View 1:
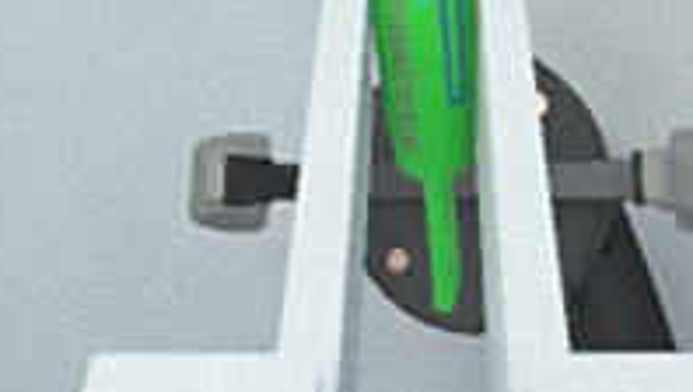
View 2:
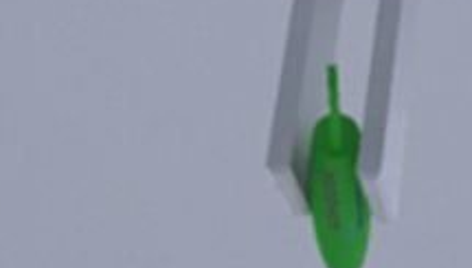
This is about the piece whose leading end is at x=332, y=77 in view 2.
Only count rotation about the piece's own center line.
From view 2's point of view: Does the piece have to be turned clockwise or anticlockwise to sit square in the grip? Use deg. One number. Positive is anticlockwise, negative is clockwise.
-12

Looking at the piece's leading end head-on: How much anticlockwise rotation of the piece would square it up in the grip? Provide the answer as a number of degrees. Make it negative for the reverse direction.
-12
